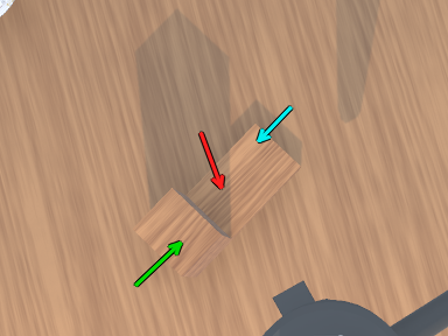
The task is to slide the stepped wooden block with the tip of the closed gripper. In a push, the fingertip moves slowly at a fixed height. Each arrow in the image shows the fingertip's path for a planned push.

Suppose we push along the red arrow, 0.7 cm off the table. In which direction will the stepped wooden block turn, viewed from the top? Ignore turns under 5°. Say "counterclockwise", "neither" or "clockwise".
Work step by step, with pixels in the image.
The push goes from (201, 133) to (221, 186).
In the image, it goes mostly down.
The center of mass is at (199, 221). Projected to the push's height, it's at (203, 223).
The push's line passes right of the center of mass.
Pushing down, right of the center of mass, turns it clockwise.
Answer: clockwise
